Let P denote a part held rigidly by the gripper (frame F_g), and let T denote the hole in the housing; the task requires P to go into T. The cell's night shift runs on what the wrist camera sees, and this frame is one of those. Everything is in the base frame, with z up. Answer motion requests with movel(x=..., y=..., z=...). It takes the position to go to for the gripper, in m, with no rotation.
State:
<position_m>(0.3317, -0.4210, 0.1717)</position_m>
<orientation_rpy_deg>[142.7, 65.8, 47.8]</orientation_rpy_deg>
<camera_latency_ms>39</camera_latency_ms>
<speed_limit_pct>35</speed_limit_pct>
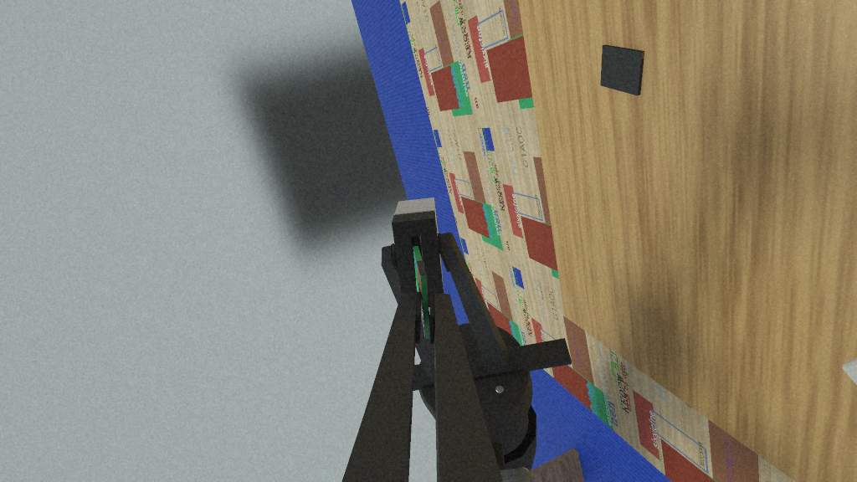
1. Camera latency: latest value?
39 ms
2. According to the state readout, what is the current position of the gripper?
(0.3317, -0.4210, 0.1717)
